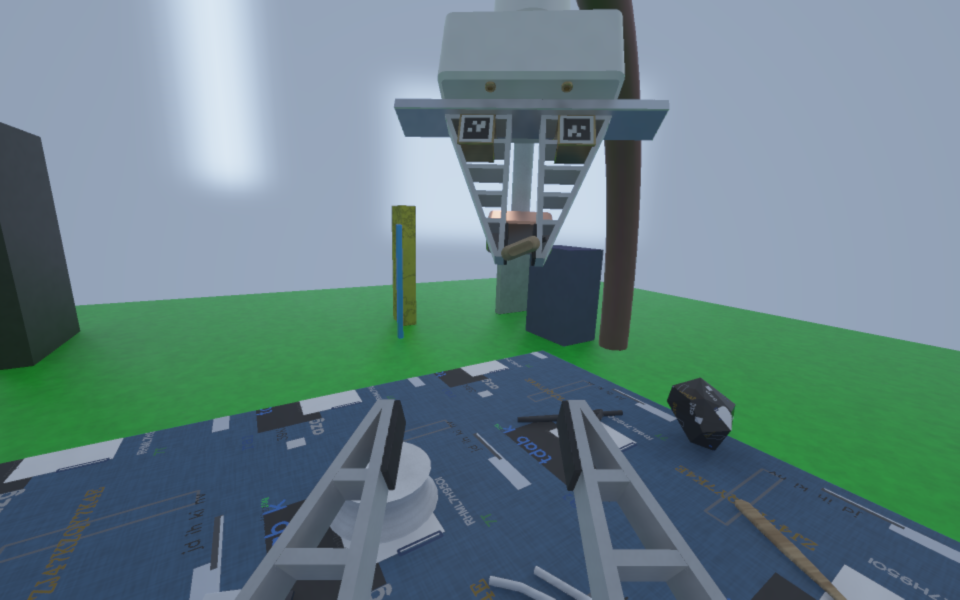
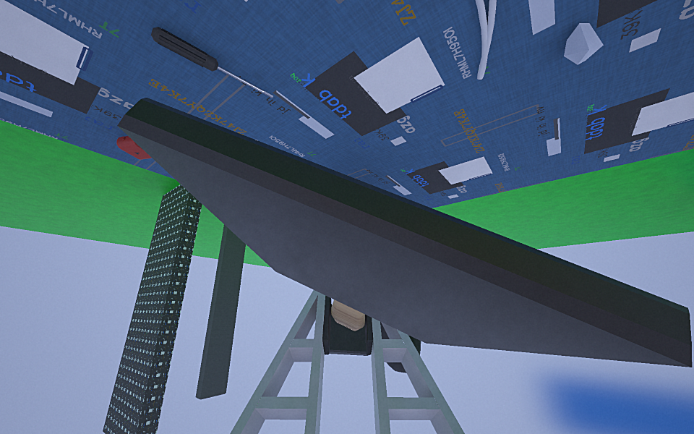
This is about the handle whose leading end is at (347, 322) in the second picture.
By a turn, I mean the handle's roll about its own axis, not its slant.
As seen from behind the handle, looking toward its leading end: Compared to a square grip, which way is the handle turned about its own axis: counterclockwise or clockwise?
Clockwise

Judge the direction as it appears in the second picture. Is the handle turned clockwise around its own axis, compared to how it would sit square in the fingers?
Yes
